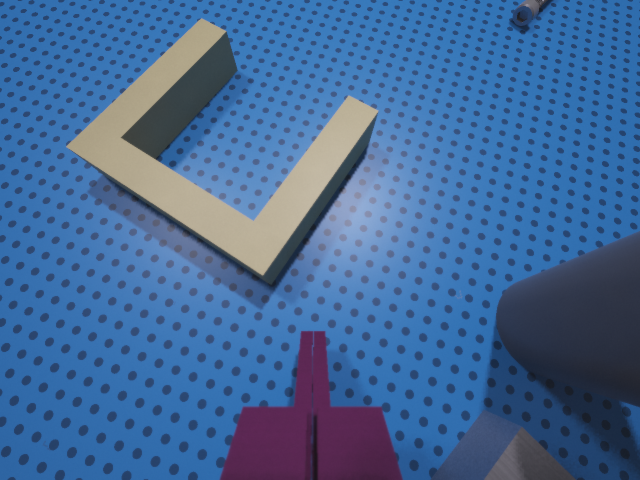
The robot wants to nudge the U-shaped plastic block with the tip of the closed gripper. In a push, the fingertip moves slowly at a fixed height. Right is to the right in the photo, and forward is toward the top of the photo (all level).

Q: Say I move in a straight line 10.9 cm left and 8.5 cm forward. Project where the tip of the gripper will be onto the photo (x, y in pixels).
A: (81, 162)

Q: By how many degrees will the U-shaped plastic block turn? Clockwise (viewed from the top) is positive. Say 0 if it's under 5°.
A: 0
